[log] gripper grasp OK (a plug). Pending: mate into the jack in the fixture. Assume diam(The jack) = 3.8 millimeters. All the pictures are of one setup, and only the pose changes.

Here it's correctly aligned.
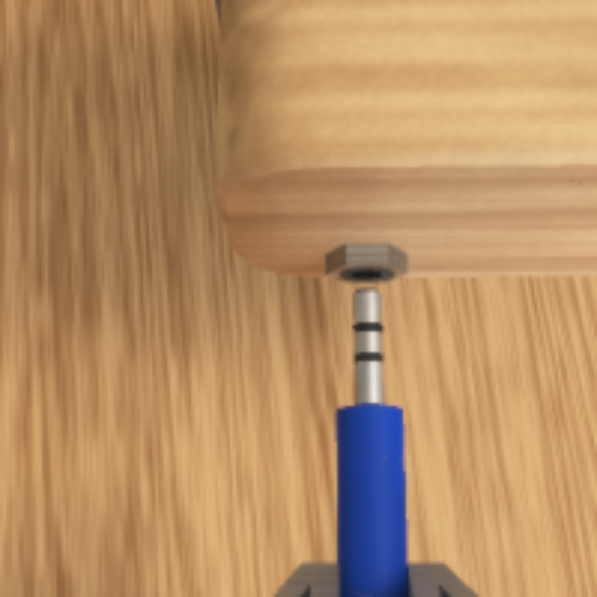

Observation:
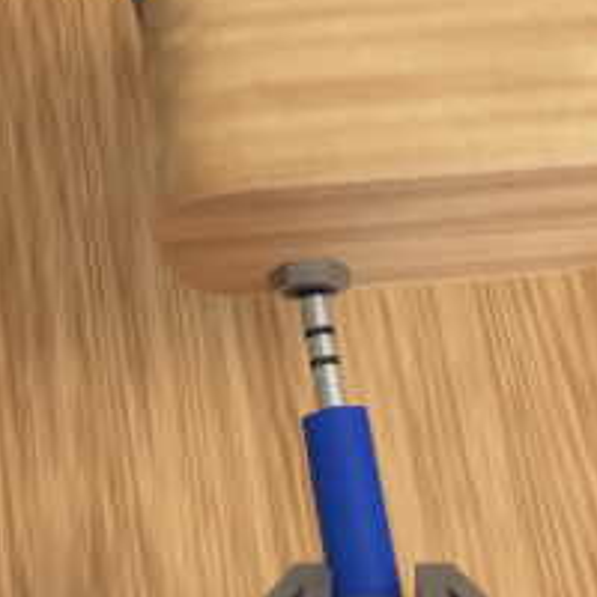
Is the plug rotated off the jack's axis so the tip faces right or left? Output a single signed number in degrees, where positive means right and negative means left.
-5.8
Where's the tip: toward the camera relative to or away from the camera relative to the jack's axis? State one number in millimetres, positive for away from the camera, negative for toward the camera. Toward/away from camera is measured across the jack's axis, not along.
1
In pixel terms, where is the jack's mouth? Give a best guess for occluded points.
(310, 291)

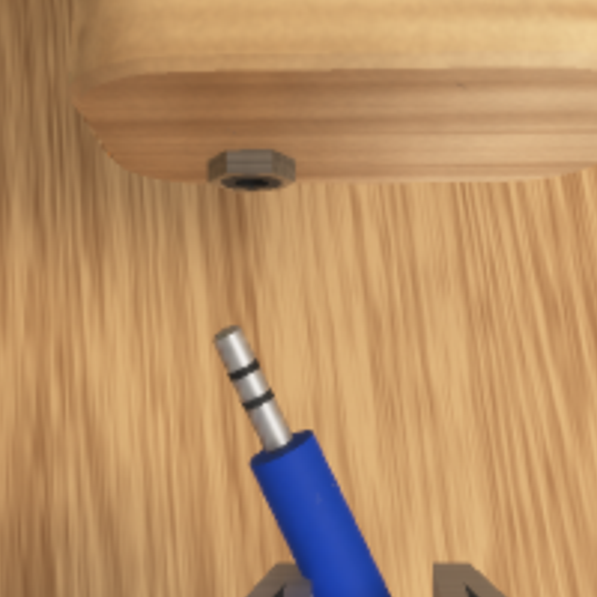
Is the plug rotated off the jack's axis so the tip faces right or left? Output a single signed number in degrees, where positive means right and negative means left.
-26.3
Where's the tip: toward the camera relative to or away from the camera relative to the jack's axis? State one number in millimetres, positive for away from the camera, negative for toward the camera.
2
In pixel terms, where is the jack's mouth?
(251, 182)

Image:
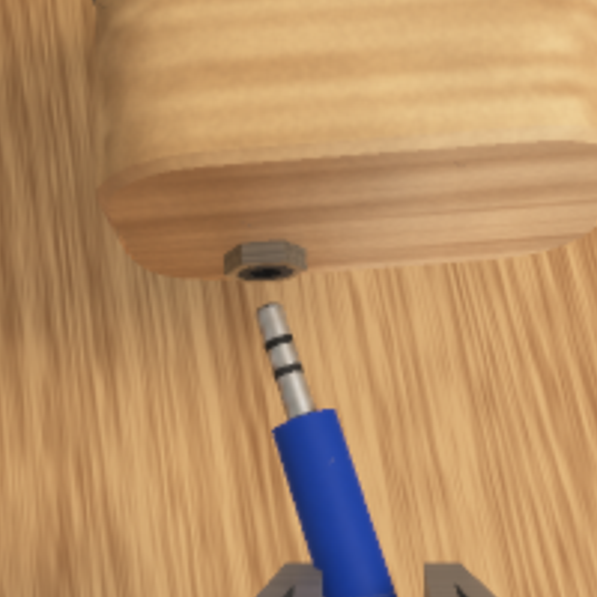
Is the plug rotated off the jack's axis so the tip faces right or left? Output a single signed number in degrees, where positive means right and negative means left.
-13.9
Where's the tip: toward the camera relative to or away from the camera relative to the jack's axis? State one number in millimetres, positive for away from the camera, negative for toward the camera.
3
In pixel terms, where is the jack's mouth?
(265, 273)

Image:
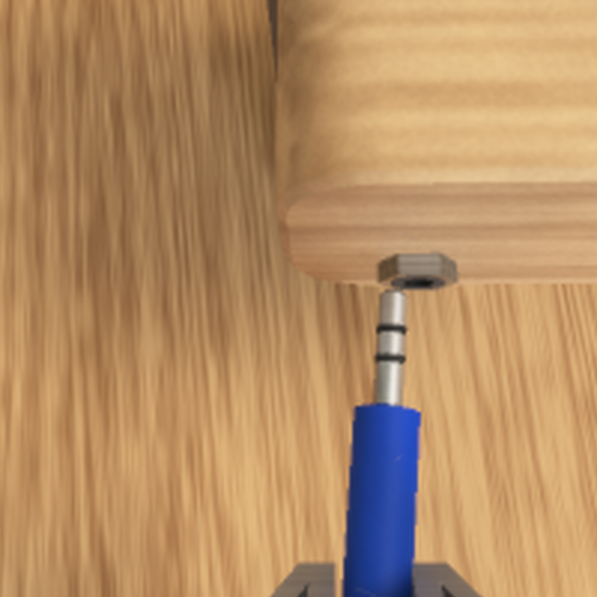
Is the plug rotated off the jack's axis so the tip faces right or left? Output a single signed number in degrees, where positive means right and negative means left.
4.7
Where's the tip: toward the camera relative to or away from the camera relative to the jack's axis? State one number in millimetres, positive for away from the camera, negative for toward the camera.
-4
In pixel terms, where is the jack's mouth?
(418, 282)

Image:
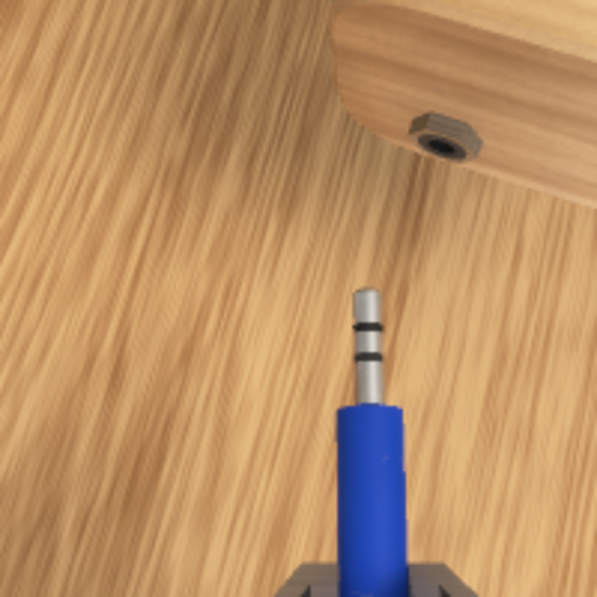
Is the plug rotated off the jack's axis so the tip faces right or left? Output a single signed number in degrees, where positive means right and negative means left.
-20.6
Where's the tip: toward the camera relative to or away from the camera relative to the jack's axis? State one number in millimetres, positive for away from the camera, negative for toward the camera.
-9
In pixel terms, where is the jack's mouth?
(442, 147)

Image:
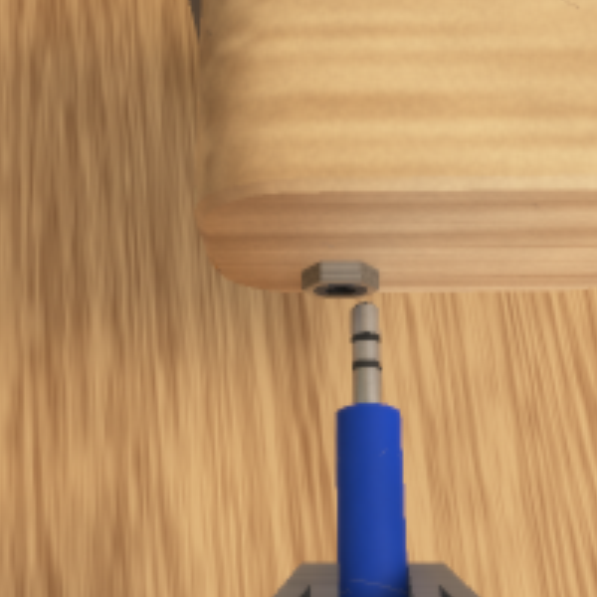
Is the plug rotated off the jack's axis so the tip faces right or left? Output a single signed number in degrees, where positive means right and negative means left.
-0.4
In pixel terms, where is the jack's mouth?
(340, 290)

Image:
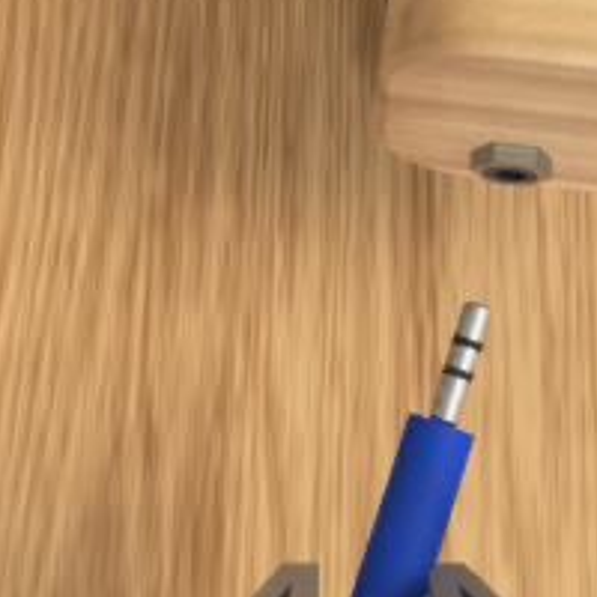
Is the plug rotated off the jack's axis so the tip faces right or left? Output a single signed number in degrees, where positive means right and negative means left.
12.2
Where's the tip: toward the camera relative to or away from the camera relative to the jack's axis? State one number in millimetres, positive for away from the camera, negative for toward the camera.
-1
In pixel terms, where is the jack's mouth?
(510, 175)
